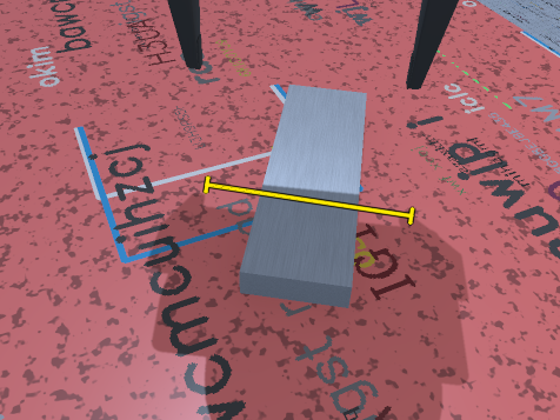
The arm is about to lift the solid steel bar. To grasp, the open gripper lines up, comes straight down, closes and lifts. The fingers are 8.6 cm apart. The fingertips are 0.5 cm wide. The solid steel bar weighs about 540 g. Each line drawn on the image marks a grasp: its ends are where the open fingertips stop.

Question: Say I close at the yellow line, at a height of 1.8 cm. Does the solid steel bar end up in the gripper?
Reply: No.
